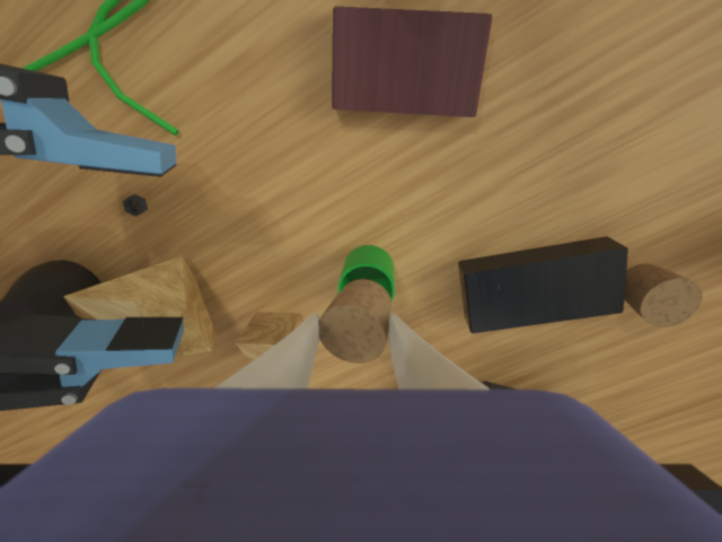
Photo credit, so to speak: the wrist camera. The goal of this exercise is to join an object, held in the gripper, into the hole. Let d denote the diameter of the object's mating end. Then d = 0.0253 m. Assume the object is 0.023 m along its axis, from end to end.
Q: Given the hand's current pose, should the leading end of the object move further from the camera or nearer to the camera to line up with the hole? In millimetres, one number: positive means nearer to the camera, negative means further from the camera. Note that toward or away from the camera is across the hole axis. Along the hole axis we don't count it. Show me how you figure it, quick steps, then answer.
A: Leading end at x=366, y=302, hole at x=366, y=290
Gap along the axis ≈ 21.5 mm
Pushed straight in, it lands at x=368, y=280
Its miss has a component of 9.9 px nearer to the camera
Scale that way ≈ 1.84 px/mm
Offset = 9.9 / 1.84 = 5.4 mm
=> -5.4
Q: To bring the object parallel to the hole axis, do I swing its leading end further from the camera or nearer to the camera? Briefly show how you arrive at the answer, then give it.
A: Leading end at x=366, y=302
20 mm back along its center line: x=353, y=330
If it were straight, that would be at x=362, y=327
The difference has a component of 4.7 px further from the camera
At about 2.23 px/mm, that's 4.7 / 2.23 = 2.1 mm
Its rear end leans asin(2.1 / 20) = 6° that way, so its leading end points nearer to the camera
=> Further
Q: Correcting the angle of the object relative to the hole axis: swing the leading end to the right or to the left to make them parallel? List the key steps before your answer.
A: Leading end at x=366, y=302
20 mm back along its center line: x=353, y=330
If it were straight, that would be at x=362, y=327
The difference has a component of 9.5 px to the left
At about 2.64 px/mm, that's 9.5 / 2.64 = 3.6 mm
Its rear end leans asin(3.6 / 20) = 10° that way, so its leading end points to the right
=> Left
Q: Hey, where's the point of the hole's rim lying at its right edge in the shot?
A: x=392, y=293
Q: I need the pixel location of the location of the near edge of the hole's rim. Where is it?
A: x=369, y=266
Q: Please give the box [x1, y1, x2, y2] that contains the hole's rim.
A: [340, 266, 392, 312]
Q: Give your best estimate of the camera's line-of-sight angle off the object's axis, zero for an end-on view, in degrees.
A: 37
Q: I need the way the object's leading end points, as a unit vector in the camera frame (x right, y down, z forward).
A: [0.25, -0.46, 0.85]
